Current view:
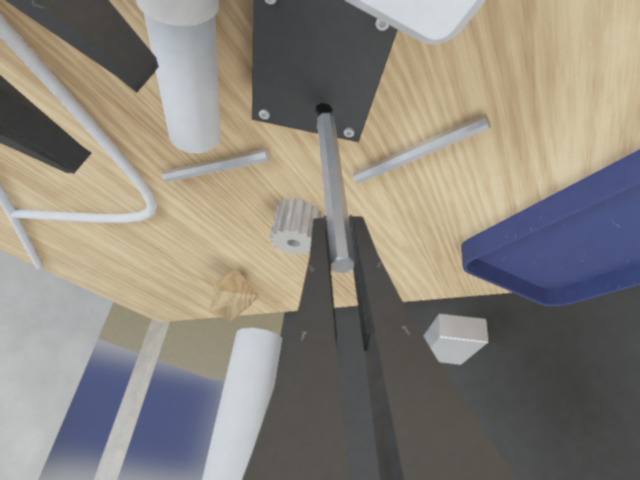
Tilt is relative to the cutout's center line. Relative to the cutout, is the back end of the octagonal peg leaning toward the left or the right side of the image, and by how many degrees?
Toward the right side, 9 degrees

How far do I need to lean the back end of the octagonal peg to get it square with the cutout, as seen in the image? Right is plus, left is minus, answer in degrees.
-9°

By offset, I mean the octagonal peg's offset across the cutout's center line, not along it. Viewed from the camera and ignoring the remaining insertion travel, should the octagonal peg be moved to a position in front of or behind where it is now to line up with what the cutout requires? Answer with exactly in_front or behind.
behind

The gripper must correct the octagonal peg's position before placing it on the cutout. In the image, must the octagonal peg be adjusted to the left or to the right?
To the left

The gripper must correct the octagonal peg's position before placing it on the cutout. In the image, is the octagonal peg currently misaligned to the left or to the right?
To the right

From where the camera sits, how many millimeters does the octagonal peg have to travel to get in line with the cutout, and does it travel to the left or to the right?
1.4 mm, to the left

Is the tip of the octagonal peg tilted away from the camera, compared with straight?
Yes

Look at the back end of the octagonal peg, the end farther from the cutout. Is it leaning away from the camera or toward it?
Toward it

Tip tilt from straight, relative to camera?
12° away from the camera.
